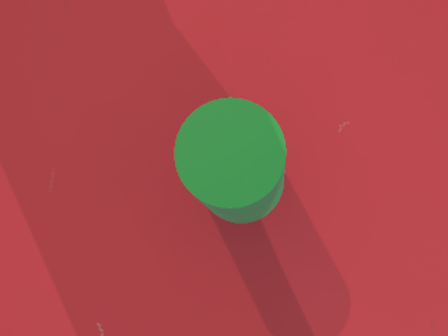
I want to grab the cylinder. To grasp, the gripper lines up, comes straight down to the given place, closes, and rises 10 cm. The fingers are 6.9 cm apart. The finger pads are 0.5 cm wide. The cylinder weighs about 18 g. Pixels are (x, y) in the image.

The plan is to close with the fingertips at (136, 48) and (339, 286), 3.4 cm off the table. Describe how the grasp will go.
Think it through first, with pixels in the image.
Way in: clear.
The fingers overlap it by 1.7 cm from their tips.
Width at the pads: 2.1 cm
Once gripped, the pads press on it head-on.
Weight: about 18 g
Center of mass: (236, 168), 0.0 cm horizontally from the middle of where it's gripped
The pads can hold that.
Answer: It's held firmly, and lifts cleanly.
